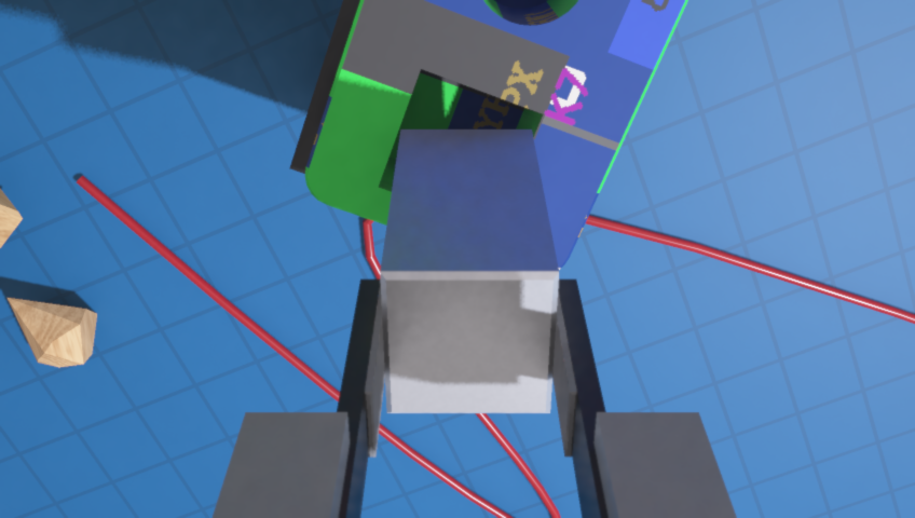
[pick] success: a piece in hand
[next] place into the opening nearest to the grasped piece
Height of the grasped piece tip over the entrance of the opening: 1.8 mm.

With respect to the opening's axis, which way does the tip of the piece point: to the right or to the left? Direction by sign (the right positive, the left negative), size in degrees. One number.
2
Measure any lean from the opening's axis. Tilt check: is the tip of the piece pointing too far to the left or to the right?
right
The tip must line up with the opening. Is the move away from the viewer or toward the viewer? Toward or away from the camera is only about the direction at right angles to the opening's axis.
Toward
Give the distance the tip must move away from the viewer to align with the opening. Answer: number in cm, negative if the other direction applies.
-0.81
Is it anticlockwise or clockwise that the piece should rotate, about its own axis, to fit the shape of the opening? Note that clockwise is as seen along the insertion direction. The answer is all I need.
Clockwise
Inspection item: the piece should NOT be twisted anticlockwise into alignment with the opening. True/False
True
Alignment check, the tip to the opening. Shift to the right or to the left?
Left
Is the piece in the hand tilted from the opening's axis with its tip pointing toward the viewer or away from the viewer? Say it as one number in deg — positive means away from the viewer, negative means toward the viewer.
-6
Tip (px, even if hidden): (466, 187)
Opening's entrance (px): (459, 151)
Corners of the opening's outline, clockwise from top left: (420, 68), (543, 114), (495, 228), (378, 187)
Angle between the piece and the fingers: 0°
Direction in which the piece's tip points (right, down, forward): [0.00, -0.49, 0.87]
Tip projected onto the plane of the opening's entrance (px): (465, 184)
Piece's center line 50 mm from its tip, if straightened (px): (473, 278)
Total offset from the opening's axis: 0.82 cm
